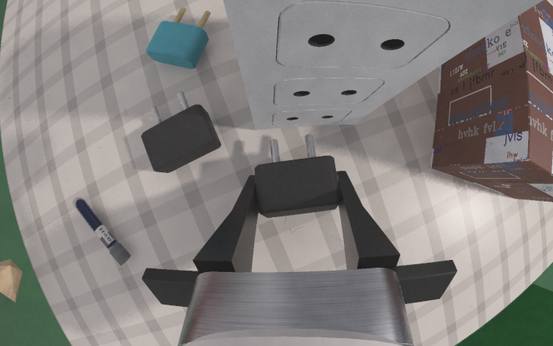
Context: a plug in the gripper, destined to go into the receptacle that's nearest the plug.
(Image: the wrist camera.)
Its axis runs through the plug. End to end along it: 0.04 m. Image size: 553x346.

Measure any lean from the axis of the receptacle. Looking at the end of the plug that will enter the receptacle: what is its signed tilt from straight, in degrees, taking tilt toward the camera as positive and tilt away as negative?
-13°
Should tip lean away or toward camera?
toward
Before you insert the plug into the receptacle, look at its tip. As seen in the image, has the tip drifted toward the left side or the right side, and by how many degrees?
The left side, 3 degrees
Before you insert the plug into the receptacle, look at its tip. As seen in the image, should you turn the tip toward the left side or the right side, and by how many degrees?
The right side, 3 degrees
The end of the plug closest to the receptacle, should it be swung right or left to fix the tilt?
It should be swung right.
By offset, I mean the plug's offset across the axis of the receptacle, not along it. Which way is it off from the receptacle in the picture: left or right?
Left
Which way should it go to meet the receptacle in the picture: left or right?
Right
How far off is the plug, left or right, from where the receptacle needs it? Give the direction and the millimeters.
11.1 mm left
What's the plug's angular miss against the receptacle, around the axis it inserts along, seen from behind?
7 degrees counterclockwise
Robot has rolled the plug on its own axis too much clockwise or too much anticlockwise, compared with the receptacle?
anticlockwise
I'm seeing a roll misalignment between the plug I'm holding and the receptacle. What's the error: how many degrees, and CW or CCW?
7° CCW
